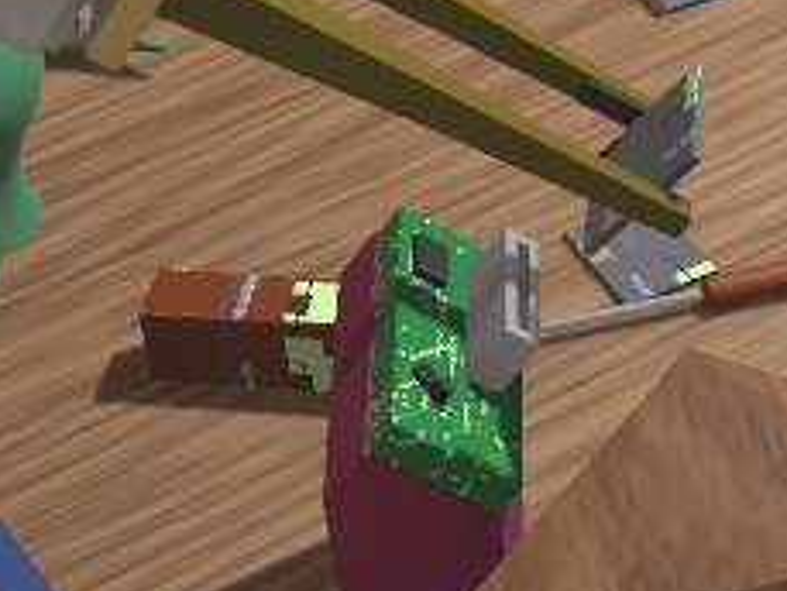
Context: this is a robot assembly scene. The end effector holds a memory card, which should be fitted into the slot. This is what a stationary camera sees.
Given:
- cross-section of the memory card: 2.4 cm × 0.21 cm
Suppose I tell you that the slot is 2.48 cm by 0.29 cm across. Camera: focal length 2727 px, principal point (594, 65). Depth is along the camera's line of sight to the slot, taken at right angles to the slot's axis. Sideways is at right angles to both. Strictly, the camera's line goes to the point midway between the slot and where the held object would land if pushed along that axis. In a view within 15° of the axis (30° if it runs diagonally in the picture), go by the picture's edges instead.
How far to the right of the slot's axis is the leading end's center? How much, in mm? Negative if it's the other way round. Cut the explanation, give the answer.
-0.2
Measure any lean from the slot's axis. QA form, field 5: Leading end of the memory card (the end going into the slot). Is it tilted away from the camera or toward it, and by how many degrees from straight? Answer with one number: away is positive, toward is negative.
6.4°
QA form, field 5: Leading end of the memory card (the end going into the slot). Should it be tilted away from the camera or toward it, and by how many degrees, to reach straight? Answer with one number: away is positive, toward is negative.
-6.4°
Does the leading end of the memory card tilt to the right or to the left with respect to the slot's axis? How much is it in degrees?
left, 5.3°
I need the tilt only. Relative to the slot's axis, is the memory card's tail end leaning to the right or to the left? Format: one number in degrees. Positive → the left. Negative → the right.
-5.3
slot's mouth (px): (523, 285)
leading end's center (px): (591, 208)
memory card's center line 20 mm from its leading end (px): (658, 148)
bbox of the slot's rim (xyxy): [516, 239, 530, 332]
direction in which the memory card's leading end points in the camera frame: [-0.60, 0.56, 0.57]
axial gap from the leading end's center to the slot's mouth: 22.0 mm
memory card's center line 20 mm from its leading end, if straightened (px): (655, 136)
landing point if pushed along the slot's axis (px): (523, 283)
